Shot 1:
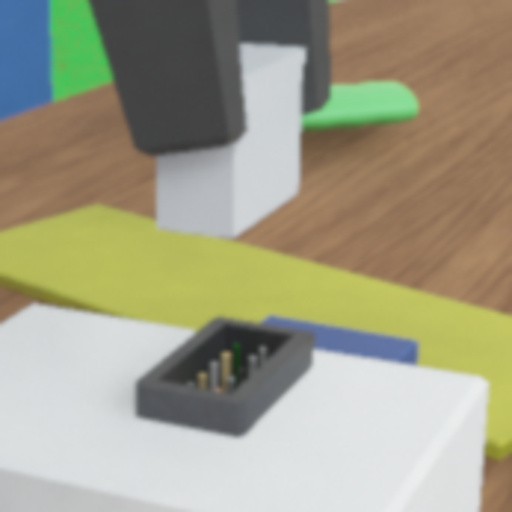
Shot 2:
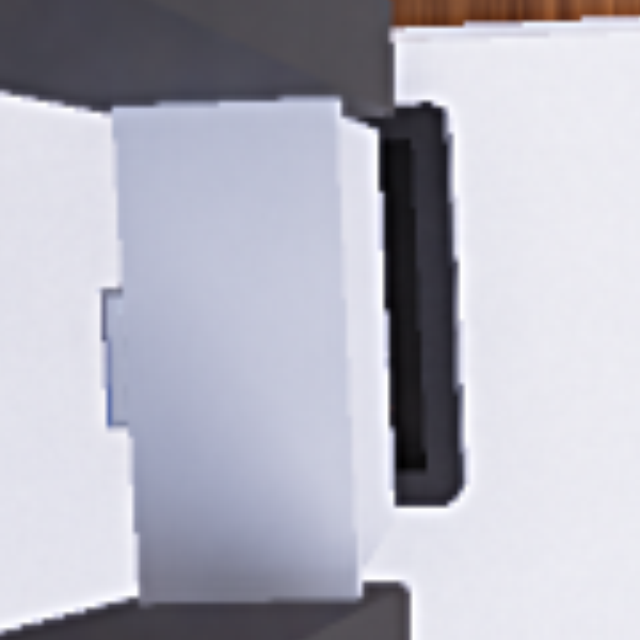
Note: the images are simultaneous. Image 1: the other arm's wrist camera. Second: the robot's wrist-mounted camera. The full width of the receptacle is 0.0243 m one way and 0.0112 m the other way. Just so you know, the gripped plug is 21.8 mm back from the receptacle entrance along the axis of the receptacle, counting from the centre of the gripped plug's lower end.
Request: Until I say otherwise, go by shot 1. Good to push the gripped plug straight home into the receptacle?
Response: Yes. It's lined up and straight, so guide it straight in.

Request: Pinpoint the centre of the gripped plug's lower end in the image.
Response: [229, 211]

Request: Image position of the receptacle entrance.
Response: [228, 356]

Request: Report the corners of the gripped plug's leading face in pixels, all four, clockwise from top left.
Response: [156, 229], [226, 186], [297, 194], [233, 239]

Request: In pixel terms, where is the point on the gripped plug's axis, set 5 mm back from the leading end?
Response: [230, 176]

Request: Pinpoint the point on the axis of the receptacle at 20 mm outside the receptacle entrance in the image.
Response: [229, 223]

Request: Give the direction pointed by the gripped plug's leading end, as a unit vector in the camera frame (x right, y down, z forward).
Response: [0.02, 0.95, 0.32]

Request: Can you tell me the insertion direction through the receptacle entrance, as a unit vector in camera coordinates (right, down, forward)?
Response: [0.03, 0.95, 0.32]

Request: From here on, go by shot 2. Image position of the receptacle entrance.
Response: [342, 309]

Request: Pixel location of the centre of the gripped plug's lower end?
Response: [298, 330]

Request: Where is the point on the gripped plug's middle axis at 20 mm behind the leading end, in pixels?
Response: [239, 353]

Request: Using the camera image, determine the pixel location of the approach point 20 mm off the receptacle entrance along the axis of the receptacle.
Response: [301, 327]

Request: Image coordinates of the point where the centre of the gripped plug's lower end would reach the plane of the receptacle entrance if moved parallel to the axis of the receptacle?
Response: [343, 310]

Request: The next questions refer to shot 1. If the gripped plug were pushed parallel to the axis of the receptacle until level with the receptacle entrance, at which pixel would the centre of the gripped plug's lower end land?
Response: [228, 356]
